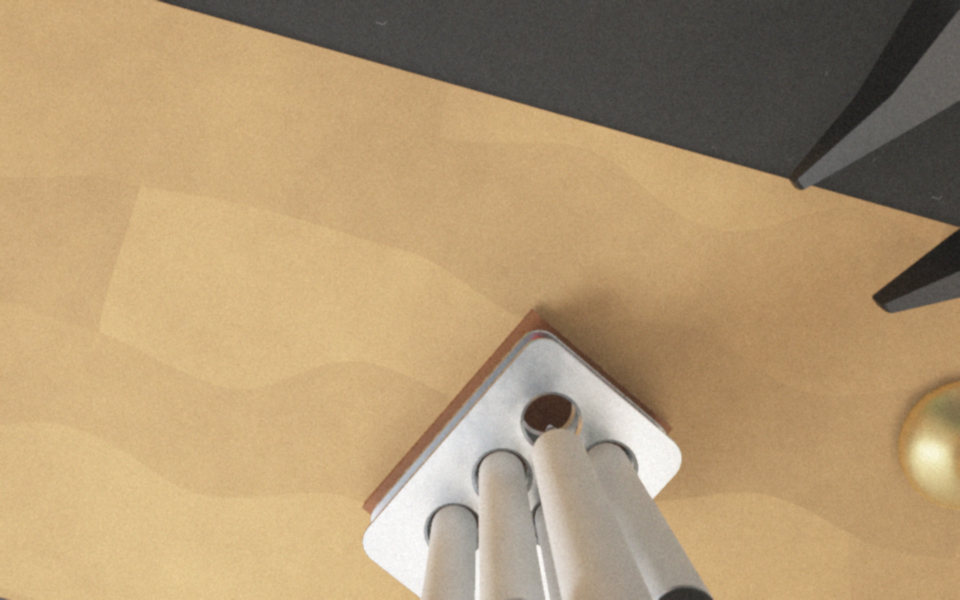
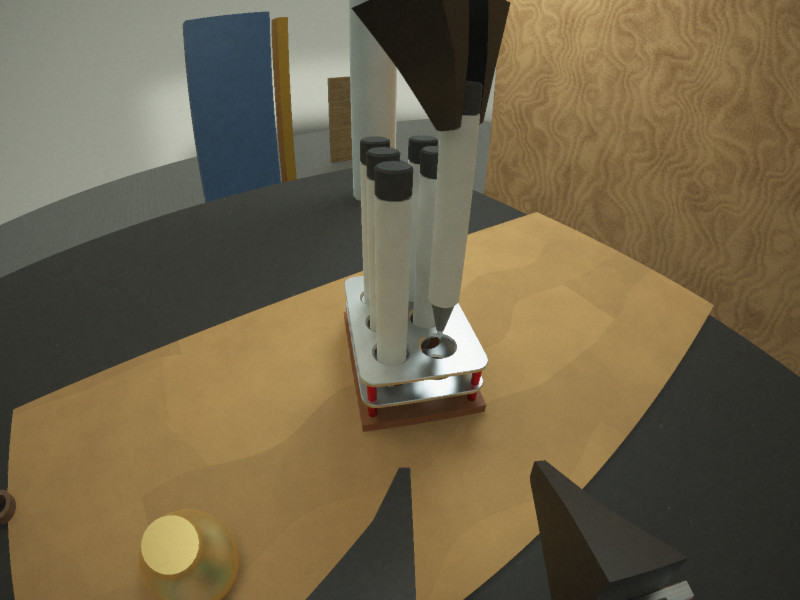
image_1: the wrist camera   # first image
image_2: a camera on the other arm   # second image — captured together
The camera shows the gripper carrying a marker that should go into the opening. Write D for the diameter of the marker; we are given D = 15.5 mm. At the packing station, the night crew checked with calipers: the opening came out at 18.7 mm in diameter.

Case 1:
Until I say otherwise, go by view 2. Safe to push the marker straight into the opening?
Yes. It's lined up and straight, so guide it straight in.
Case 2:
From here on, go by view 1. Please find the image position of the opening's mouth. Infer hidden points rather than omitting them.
[551, 422]
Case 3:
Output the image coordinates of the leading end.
[549, 427]
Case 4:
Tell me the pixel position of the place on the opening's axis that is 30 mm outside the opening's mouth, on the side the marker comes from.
[562, 453]
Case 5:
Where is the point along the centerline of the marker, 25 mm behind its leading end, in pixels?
[558, 453]
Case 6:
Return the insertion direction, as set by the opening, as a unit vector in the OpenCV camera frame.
[0.00, -0.12, 0.99]
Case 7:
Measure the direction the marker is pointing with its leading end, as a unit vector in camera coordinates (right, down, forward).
[0.00, -0.12, 0.99]
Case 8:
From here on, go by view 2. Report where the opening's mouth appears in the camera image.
[438, 345]
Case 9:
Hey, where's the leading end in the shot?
[439, 337]
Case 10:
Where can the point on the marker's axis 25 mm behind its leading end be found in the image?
[443, 299]
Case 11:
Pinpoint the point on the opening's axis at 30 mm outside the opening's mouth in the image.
[442, 300]
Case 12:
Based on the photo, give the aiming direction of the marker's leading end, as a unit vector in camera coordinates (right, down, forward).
[-0.02, 0.81, 0.58]
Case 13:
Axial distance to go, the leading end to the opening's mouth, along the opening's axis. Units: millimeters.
5 mm
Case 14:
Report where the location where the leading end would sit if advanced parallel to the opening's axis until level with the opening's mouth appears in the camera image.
[438, 344]
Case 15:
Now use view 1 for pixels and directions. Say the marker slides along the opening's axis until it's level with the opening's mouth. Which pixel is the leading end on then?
[548, 423]
